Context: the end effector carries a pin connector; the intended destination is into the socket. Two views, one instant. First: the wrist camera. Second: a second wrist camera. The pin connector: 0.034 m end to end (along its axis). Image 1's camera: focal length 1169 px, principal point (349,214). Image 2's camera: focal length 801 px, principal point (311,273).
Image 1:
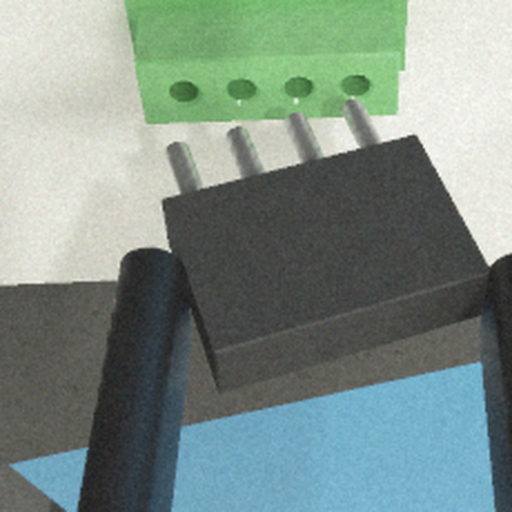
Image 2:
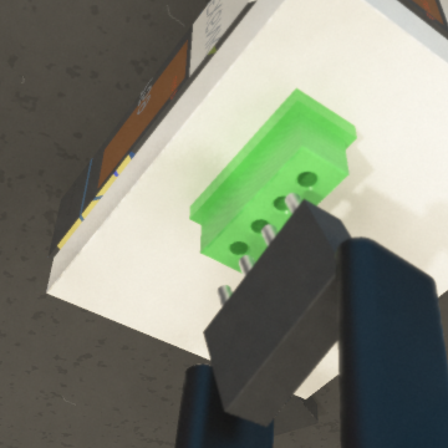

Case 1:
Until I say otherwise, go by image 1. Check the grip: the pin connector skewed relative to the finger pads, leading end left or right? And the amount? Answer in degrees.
20° left
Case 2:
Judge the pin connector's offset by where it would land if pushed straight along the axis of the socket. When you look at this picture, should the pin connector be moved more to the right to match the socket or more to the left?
right
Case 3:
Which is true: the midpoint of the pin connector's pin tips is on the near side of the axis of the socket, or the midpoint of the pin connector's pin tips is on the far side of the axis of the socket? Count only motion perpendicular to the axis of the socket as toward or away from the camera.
near side
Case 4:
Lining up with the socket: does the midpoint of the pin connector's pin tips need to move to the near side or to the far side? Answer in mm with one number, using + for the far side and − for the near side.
4
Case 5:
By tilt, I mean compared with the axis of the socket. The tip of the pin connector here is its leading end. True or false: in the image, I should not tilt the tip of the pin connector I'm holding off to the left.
True
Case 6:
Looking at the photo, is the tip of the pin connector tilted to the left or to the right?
To the left.
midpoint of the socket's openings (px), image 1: (270,91)
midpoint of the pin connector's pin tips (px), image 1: (265,128)
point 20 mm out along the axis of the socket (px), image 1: (271,198)
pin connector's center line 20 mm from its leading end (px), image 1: (315,241)
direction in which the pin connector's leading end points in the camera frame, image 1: [-0.34, -0.73, 0.59]
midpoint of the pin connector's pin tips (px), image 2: (257,246)
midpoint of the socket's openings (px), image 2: (271,216)
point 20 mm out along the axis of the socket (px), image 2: (275,286)
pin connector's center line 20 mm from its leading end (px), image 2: (281,303)
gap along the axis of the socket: 11 mm
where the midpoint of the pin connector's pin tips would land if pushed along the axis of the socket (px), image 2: (256,210)
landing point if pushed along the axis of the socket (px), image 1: (265,72)
